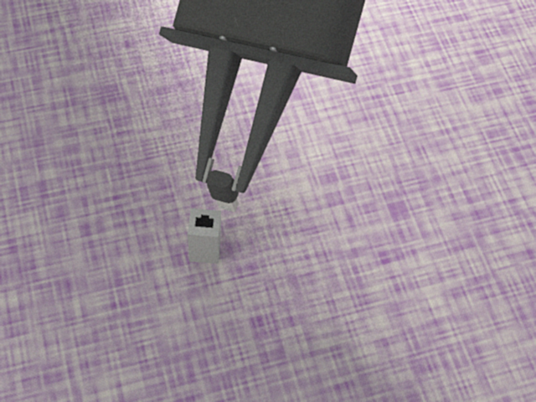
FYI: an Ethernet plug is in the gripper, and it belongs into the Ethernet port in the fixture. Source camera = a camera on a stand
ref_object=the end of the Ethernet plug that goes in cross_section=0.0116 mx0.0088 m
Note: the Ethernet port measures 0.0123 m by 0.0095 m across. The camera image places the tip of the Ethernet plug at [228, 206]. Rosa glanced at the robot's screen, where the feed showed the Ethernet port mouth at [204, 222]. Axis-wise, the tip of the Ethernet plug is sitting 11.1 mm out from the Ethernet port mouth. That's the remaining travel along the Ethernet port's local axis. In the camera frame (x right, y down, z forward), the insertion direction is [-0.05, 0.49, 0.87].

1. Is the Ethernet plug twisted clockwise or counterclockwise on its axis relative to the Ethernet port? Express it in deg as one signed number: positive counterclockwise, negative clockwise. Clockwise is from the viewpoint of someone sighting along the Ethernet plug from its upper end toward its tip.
-18.4
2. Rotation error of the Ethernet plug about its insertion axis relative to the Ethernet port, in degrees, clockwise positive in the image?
+18.4
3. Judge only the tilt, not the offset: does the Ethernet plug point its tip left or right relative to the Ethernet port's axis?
Right
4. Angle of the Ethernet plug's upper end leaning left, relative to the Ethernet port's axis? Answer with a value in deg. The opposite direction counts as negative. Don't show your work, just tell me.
11.0
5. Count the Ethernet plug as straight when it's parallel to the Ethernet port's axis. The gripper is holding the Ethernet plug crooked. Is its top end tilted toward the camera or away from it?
away
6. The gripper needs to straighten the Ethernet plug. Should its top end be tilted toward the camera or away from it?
toward
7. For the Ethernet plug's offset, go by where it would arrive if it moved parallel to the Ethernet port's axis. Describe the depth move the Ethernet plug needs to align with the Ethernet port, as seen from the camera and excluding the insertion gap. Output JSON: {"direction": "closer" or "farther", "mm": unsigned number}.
{"direction": "closer", "mm": 6.3}
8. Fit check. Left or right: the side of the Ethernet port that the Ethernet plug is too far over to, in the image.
Right
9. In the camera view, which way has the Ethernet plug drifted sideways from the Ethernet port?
To the right
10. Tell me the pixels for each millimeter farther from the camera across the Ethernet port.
1.3
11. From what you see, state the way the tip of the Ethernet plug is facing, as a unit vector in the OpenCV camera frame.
[0.14, 0.52, 0.84]
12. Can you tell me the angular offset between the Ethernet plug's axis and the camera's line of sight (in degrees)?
32.9
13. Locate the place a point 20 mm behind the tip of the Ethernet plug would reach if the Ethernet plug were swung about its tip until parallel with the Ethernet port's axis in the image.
[229, 191]
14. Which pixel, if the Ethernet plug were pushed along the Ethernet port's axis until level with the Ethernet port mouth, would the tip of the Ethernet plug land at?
[228, 214]
